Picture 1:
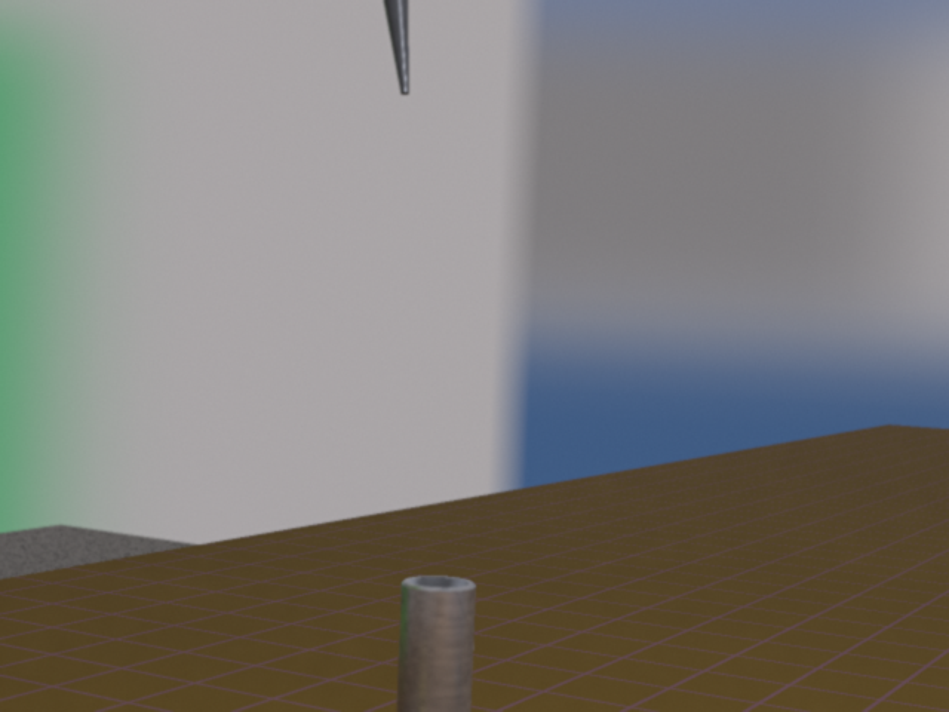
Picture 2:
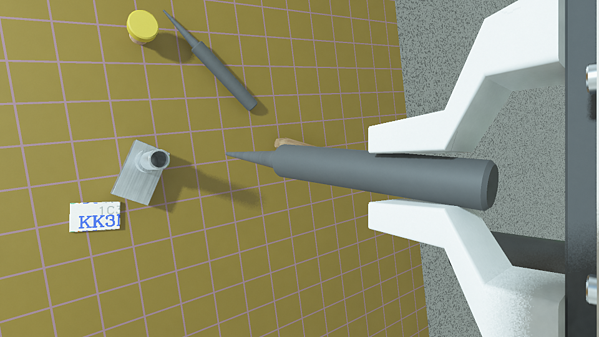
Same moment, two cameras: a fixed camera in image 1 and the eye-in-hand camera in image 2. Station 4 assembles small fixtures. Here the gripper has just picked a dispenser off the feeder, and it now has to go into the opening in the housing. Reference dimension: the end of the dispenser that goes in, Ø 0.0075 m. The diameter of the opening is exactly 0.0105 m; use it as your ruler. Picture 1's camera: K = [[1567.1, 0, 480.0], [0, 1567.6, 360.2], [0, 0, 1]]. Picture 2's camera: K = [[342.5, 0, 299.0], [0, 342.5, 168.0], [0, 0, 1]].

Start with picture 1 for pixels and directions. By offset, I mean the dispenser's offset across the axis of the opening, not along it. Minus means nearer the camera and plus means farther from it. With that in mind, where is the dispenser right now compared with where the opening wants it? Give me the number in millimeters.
+8.1 mm
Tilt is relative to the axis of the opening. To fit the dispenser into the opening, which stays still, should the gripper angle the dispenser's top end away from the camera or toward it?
Angle the top end 15 degrees toward the camera.
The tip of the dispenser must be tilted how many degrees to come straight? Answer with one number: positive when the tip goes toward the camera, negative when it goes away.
-15°
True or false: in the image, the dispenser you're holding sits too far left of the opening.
True
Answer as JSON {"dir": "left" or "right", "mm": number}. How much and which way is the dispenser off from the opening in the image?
{"dir": "left", "mm": 9.5}
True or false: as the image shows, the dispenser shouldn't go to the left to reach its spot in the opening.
True
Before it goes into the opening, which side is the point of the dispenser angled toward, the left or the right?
It's angled toward the right.
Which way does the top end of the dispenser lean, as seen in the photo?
Left
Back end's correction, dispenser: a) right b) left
a
